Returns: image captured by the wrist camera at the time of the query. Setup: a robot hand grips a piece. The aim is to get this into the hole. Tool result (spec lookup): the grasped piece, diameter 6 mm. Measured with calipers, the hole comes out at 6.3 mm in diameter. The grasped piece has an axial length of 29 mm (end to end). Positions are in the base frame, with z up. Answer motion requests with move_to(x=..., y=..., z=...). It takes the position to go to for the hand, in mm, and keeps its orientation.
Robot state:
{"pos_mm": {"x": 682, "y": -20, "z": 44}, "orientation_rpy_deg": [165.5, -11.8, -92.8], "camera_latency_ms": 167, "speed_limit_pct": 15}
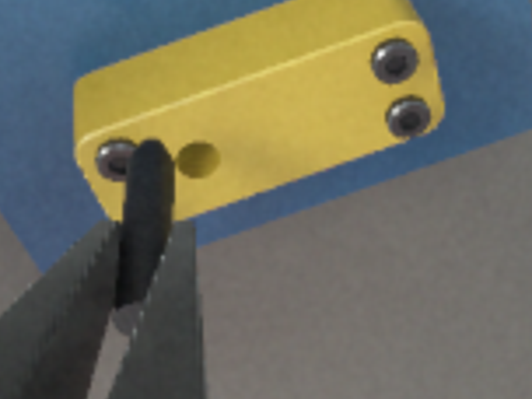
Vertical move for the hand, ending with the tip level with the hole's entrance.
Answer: move_to(x=682, y=-20, z=38)

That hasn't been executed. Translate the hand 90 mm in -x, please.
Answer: move_to(x=592, y=-20, z=44)
